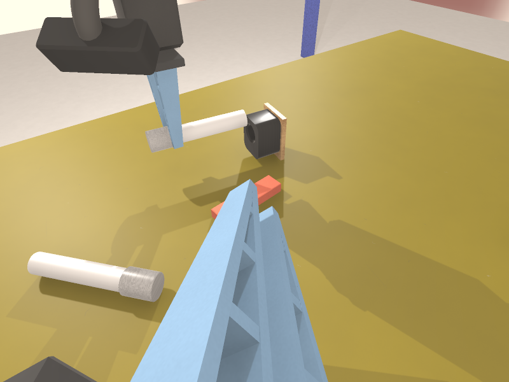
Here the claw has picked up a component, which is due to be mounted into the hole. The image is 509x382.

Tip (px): x=244, y=117
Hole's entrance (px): x=250, y=133
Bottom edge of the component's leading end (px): x=246, y=126
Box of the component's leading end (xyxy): [240, 109, 247, 126]
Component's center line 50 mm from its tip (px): x=198, y=129
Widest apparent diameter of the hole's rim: 17 px
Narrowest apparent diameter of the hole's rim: 6 px
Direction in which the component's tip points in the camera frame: [0.90, -0.30, 0.31]
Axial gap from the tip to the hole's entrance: 0.5 mm
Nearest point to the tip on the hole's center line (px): x=249, y=133
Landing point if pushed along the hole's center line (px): x=244, y=117
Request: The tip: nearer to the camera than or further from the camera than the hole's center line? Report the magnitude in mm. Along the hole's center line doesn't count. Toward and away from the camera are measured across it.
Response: Can't tell exactly from this view: somewhere between 2.0 mm further and 15.0 mm further. I'd look again from closer, or from another side.
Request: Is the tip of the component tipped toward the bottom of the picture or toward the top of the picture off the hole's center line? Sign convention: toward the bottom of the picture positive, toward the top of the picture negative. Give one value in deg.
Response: 1
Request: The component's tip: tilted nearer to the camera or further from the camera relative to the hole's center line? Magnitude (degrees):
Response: Nearer, 2°
